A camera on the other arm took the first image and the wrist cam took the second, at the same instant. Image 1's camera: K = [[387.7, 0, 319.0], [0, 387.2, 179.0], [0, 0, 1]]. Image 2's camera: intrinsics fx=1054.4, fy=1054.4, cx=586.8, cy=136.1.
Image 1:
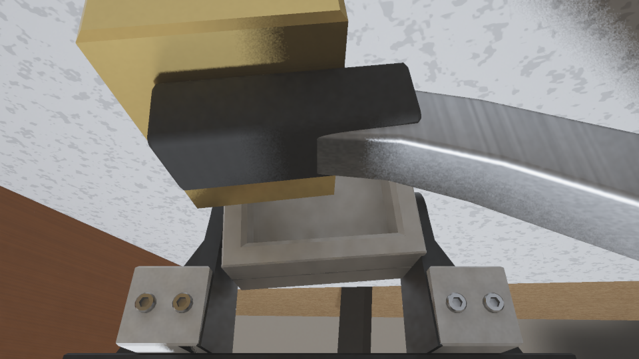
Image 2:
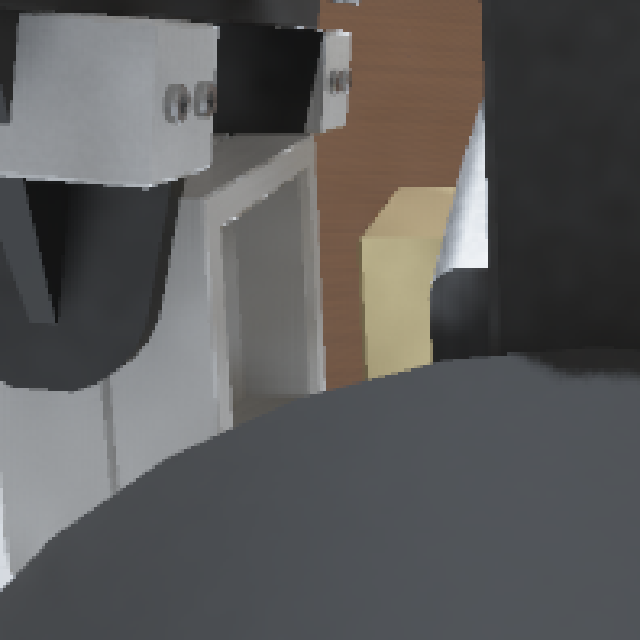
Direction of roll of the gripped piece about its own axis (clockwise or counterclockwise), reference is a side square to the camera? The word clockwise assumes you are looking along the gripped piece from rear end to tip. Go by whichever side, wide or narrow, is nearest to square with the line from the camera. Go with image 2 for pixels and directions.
counterclockwise
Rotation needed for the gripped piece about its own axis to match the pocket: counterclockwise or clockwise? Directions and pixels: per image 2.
clockwise
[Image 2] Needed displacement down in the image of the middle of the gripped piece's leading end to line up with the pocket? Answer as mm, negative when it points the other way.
4
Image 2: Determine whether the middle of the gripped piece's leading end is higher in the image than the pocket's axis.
yes
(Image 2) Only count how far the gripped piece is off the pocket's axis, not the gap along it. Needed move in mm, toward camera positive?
12 mm
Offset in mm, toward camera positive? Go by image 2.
-12 mm
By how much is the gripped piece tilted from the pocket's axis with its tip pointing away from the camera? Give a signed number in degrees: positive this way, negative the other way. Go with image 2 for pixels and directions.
0
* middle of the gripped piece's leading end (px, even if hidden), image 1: (263, 145)
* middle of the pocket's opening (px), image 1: (317, 168)
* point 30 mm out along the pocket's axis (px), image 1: (318, 94)
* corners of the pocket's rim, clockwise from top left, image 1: (247, 115), (377, 108), (399, 231), (246, 241)
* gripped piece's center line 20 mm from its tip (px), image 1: (249, 88)
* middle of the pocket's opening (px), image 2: (277, 325)
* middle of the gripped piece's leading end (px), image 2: (380, 301)
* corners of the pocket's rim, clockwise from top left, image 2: (224, 233), (306, 175), (317, 395), (241, 509)
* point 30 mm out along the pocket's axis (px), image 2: (486, 325)
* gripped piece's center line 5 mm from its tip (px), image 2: (413, 300)
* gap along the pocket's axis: 12 mm
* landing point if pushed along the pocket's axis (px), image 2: (302, 301)
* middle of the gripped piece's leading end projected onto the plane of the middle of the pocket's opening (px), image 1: (269, 170)
